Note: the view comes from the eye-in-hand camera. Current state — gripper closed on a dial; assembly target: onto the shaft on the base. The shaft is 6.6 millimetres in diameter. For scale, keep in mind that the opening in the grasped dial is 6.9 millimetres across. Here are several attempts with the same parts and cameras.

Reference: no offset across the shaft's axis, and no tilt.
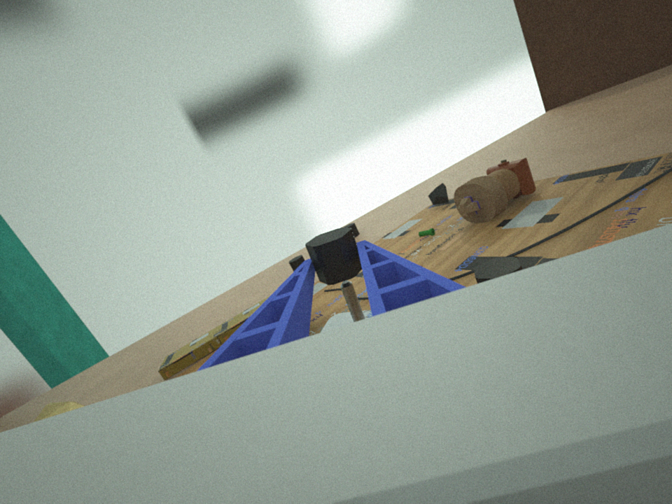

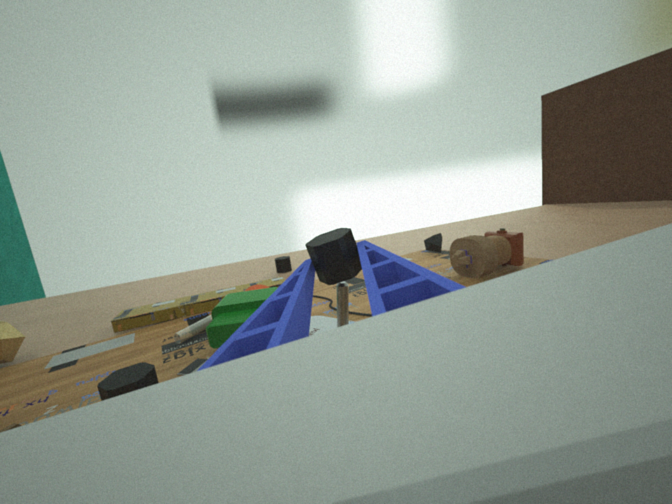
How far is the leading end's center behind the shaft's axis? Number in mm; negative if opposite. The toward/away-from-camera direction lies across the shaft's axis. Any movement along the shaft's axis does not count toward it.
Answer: -4
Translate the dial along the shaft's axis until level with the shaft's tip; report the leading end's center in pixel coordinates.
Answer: (342, 284)

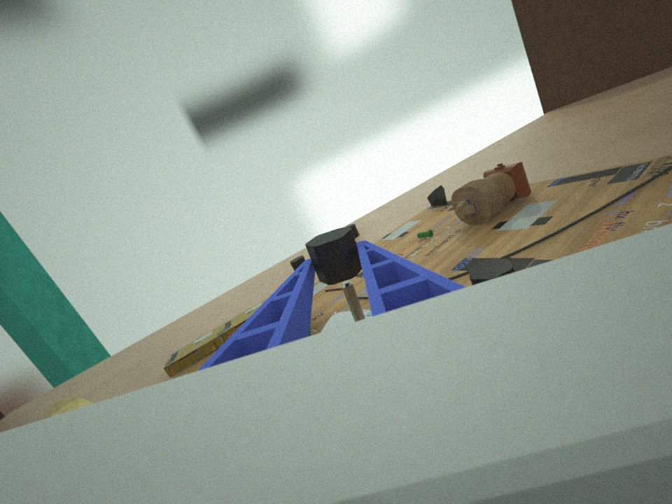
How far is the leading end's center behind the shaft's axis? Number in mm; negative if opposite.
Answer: -8
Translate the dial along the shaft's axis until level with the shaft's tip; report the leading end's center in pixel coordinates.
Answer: (347, 287)

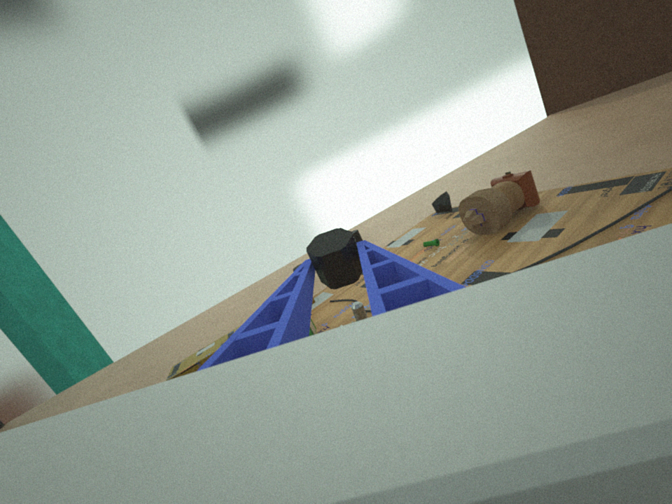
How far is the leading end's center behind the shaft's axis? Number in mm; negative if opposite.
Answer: +4
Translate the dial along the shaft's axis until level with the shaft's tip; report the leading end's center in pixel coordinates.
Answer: (352, 301)

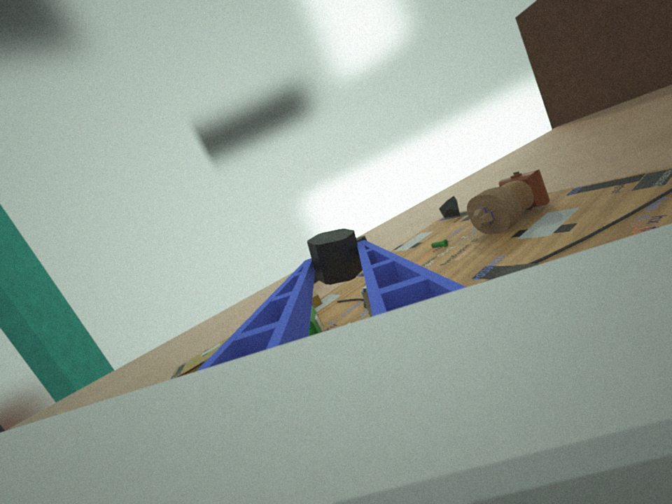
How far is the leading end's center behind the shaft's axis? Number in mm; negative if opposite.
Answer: +2
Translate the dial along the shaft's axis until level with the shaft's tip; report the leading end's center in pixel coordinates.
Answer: (346, 292)

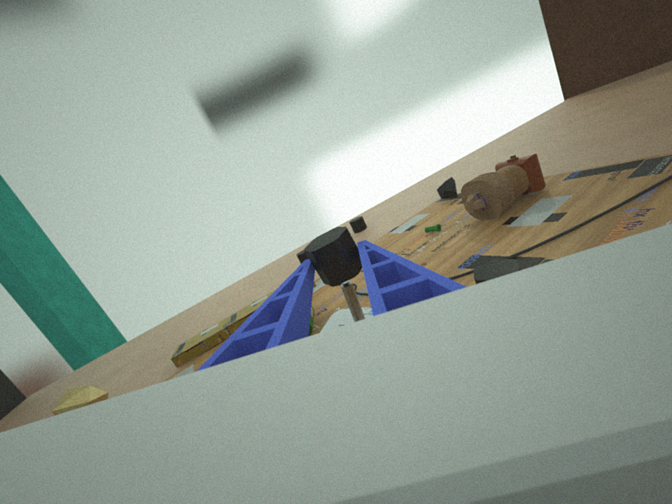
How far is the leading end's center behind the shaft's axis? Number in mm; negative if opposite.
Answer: -4
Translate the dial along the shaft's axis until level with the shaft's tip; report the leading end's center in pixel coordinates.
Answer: (348, 283)

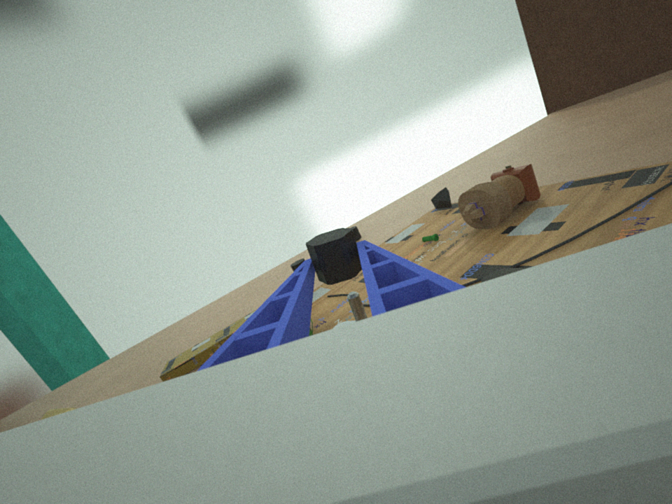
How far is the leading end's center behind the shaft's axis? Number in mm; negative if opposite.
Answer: +4
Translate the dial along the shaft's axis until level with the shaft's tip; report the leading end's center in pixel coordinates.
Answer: (348, 291)
